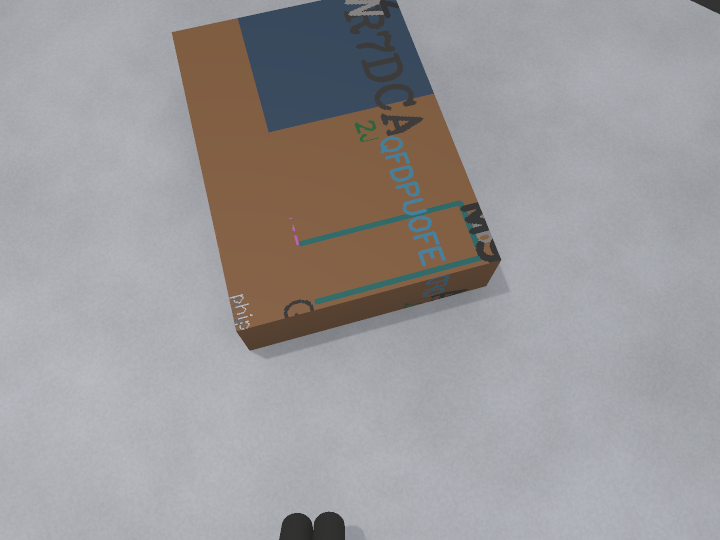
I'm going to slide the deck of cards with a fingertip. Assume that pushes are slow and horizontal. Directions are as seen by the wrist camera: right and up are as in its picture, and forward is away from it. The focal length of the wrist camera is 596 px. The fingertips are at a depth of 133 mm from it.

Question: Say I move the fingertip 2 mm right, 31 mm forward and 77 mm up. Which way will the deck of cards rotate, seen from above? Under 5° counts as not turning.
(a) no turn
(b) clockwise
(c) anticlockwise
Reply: a

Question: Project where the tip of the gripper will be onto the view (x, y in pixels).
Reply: (328, 200)

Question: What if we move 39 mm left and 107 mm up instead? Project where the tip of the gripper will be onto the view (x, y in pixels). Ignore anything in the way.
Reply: (140, 48)
